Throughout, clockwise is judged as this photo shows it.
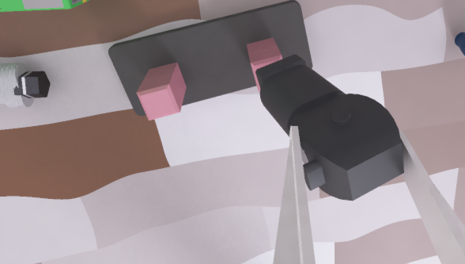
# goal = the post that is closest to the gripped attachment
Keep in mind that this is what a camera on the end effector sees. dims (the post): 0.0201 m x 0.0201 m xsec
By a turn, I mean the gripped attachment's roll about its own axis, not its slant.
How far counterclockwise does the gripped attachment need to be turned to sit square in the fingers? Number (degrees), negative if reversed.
-19
